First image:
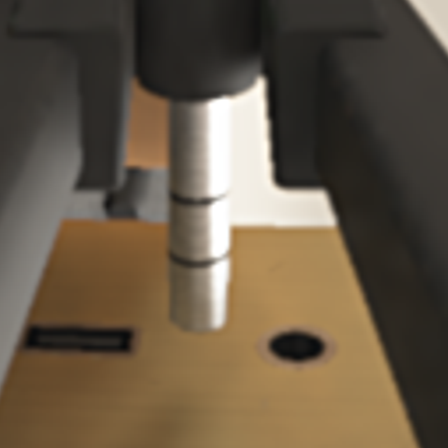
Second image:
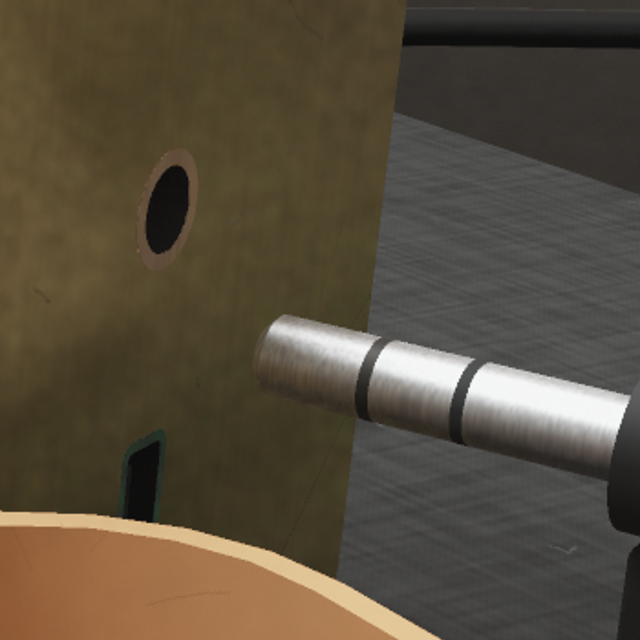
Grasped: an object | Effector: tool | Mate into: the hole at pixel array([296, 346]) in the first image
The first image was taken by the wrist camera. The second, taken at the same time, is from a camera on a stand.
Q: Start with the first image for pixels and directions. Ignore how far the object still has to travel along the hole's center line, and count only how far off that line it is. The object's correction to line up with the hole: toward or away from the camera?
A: Away
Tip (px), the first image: (197, 322)
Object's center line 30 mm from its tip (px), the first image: (197, 76)
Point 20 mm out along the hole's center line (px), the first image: (302, 195)
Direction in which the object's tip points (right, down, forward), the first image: [0.00, 0.92, 0.38]
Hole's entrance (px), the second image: (167, 209)
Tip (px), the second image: (266, 352)
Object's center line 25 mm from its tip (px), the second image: (576, 428)
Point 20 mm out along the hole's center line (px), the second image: (413, 264)
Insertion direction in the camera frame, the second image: [-0.81, -0.25, 0.53]
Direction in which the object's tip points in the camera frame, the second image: [-0.81, -0.25, 0.53]
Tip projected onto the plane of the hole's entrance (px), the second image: (189, 333)
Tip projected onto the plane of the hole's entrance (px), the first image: (197, 371)
